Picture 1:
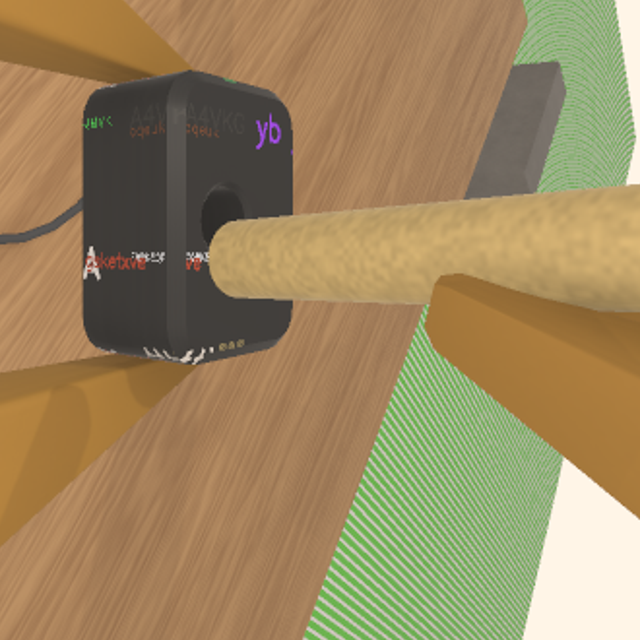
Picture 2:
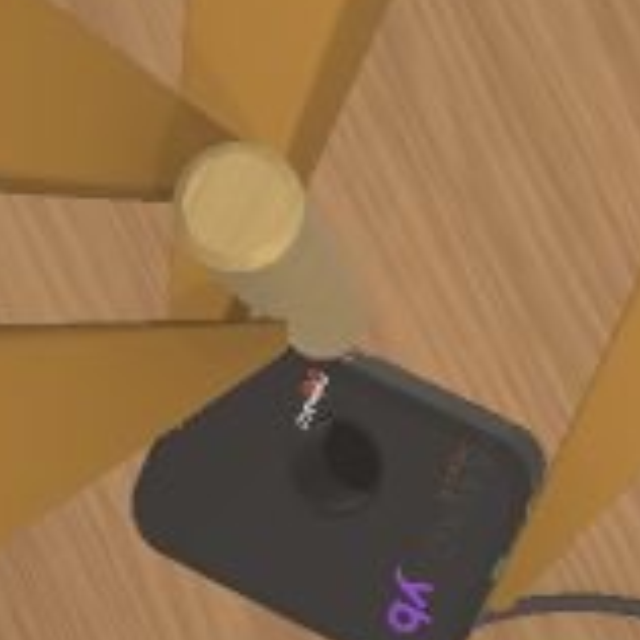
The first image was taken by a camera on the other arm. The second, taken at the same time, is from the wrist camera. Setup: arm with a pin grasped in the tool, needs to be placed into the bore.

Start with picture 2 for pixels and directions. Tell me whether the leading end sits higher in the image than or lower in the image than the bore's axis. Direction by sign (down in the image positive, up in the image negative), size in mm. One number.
-19.3

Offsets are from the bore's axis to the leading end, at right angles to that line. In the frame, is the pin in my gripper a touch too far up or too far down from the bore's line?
up

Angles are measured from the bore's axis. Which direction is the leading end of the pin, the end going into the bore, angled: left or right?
left

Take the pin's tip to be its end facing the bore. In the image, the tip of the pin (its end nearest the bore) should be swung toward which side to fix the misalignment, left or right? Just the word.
right

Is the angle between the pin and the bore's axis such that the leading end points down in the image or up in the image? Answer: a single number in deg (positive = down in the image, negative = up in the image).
9.2

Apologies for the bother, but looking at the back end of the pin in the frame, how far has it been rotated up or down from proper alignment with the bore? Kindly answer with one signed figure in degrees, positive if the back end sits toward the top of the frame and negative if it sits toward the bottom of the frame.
+9.2°
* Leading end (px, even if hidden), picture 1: (233, 259)
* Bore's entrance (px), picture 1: (228, 221)
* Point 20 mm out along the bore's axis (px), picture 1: (331, 220)
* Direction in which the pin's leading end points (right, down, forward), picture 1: [-0.65, 0.05, 0.75]
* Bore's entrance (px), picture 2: (332, 466)
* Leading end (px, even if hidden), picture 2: (324, 316)
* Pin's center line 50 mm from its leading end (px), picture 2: (255, 229)
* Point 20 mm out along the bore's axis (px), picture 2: (291, 487)
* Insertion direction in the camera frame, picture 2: [0.19, -0.03, 0.98]
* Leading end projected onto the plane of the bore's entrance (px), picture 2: (355, 314)
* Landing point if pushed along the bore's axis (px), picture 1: (145, 256)
